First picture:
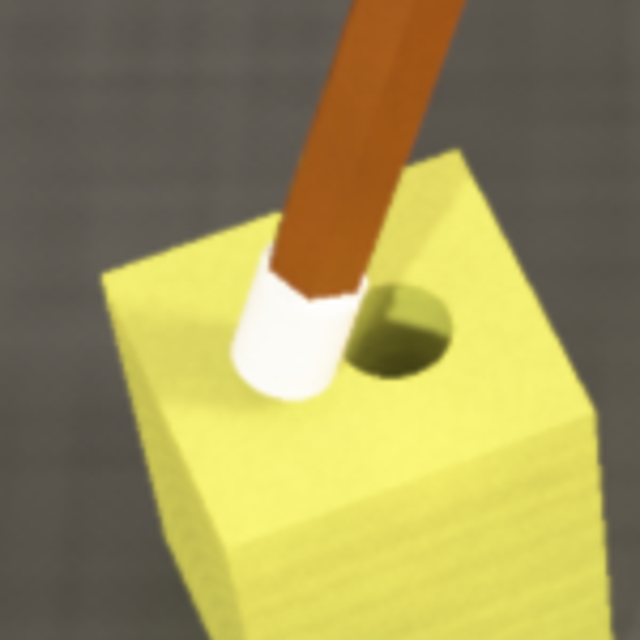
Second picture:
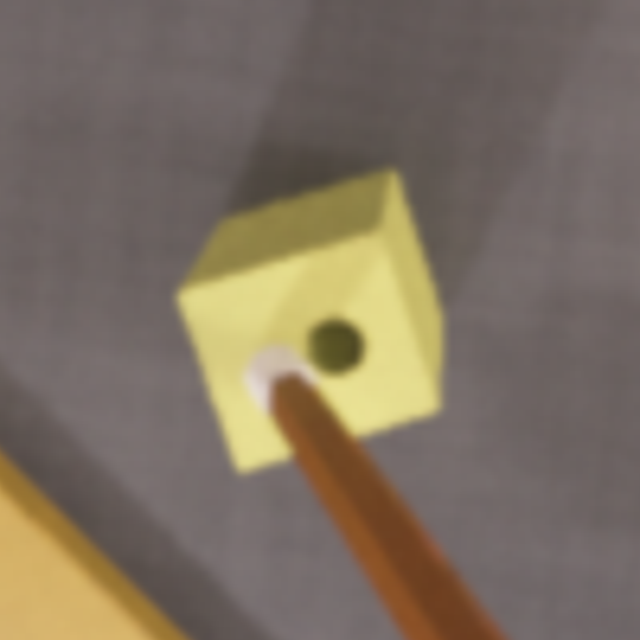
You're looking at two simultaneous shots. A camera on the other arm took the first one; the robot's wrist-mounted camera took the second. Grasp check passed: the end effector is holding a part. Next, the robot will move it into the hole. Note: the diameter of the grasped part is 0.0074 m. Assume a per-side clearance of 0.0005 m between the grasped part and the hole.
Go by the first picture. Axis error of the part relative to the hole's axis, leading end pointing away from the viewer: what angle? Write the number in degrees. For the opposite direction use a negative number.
-1
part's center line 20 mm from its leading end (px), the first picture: [344, 184]
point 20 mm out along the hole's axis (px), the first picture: [369, 159]
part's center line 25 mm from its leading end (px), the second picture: [315, 433]
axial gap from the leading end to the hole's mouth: 1.0 mm
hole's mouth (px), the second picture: [335, 347]

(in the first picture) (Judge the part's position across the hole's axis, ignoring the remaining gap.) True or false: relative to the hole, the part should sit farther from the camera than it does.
True

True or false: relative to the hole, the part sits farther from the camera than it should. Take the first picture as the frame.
False
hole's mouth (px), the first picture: [394, 331]
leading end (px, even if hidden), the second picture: [273, 370]

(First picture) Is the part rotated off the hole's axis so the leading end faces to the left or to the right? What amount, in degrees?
19° left
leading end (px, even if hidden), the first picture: [281, 365]
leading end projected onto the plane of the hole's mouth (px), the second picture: [274, 367]
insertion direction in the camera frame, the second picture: [-0.06, -0.13, 0.99]
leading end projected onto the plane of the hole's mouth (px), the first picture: [282, 374]
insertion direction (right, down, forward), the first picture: [-0.03, 0.53, 0.85]
